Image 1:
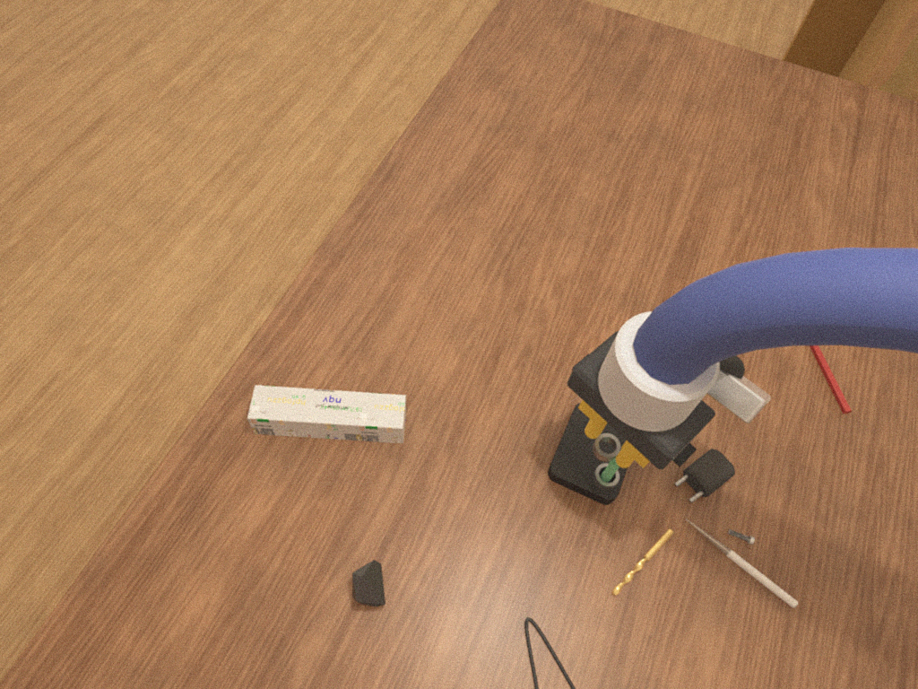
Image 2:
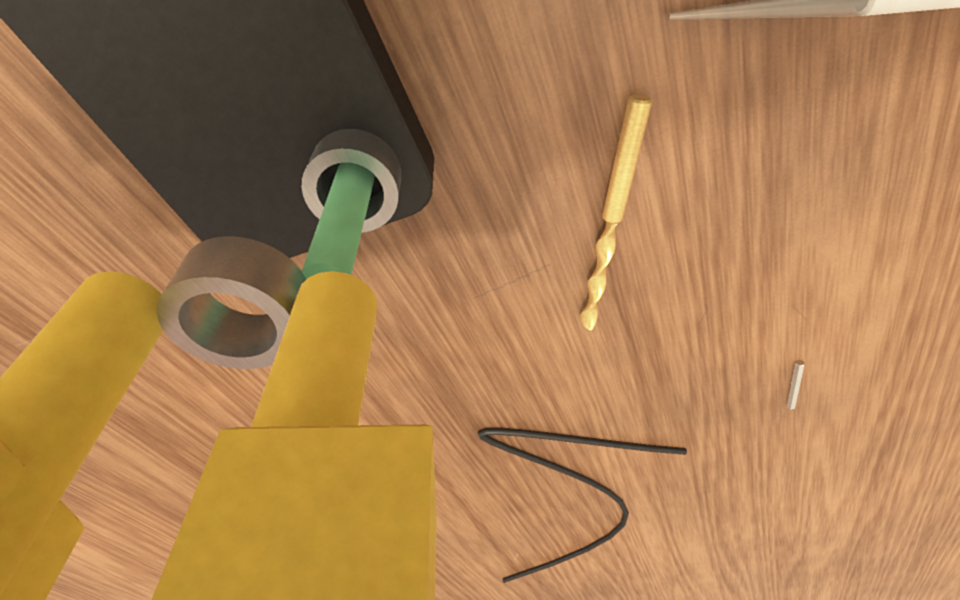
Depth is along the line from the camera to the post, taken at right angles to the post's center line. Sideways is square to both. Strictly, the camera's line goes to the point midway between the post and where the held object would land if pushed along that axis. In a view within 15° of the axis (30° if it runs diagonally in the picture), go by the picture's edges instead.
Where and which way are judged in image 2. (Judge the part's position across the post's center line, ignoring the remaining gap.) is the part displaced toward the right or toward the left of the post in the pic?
toward the left

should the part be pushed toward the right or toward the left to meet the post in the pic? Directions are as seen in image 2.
toward the right

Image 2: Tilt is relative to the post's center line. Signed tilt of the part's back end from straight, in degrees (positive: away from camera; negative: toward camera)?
+2°

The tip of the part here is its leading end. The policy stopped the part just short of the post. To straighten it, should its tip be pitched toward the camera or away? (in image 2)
Its tip should be pitched away from the camera.
